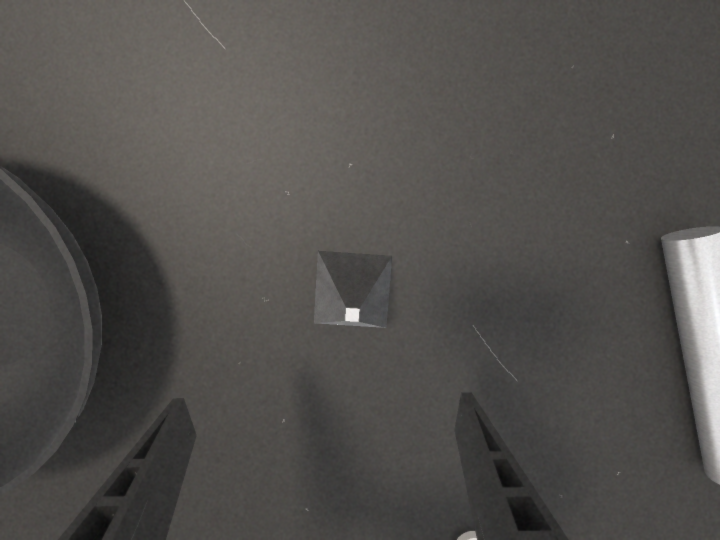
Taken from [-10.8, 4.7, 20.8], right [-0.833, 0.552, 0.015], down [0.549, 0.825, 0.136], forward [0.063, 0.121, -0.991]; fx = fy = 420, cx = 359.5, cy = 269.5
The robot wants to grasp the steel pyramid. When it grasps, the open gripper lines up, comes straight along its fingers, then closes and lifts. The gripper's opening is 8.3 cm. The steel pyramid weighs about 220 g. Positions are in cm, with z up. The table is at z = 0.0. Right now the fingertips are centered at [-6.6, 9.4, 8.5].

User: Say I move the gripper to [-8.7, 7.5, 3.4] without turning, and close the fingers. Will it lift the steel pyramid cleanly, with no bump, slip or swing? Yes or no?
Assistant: Yes

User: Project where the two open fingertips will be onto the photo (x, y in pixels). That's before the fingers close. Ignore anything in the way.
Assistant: [251, 296] and [447, 292]
